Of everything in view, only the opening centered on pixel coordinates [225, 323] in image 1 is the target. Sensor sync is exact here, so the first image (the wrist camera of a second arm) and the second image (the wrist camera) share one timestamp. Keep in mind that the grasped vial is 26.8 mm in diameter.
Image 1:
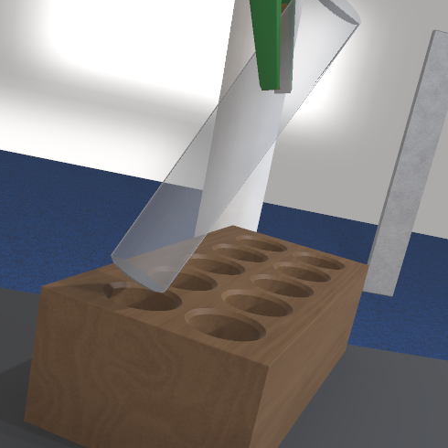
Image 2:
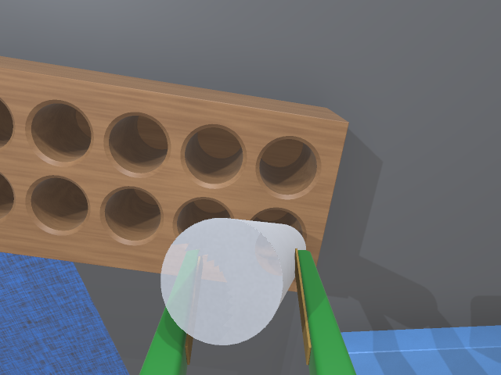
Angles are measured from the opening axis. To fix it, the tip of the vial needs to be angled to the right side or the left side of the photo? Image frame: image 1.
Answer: It needs to be angled to the right side.

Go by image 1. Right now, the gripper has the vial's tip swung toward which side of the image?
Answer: Left

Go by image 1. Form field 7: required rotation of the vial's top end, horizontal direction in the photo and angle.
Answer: Left, 24°

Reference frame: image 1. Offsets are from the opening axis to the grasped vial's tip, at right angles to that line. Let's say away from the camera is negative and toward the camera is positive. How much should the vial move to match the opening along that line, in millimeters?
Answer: +14 mm

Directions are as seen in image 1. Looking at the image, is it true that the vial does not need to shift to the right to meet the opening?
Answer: No

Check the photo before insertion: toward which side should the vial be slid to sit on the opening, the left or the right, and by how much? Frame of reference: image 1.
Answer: The right, 39 mm

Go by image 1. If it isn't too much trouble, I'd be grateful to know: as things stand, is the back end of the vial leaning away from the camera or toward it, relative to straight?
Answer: Away

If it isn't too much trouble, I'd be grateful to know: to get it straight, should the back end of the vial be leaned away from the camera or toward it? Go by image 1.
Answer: Toward

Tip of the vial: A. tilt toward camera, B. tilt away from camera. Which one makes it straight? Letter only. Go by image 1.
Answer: B
